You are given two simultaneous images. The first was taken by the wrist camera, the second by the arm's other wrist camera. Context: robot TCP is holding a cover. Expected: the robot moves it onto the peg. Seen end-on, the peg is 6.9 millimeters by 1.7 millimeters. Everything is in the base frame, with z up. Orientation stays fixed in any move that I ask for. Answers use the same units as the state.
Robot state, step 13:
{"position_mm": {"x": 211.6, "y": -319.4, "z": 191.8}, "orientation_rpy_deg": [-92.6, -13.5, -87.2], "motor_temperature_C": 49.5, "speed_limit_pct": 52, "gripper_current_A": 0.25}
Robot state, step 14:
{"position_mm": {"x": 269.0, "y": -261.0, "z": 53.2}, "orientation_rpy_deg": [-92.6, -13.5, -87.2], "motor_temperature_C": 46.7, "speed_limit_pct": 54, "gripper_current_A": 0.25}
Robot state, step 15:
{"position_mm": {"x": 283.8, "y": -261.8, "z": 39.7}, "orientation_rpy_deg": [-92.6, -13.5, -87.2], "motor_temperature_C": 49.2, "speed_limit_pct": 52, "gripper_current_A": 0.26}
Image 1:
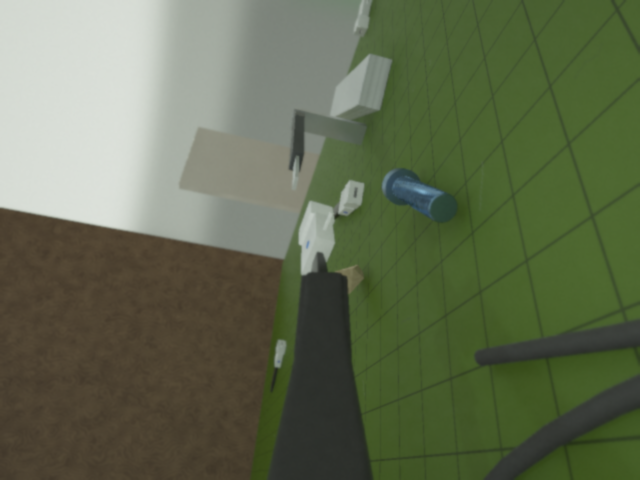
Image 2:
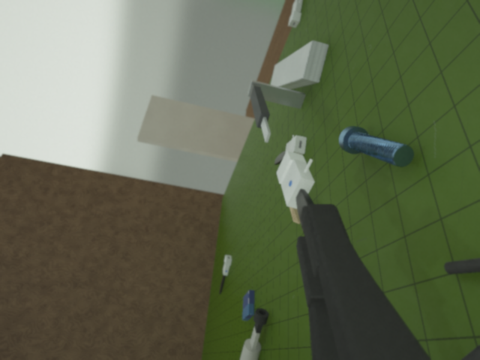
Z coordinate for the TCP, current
39.7
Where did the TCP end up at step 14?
{"x": 269.0, "y": -261.0, "z": 53.2}
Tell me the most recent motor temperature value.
49.2 C
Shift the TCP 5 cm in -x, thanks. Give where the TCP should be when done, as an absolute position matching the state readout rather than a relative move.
{"x": 233.8, "y": -261.8, "z": 39.7}
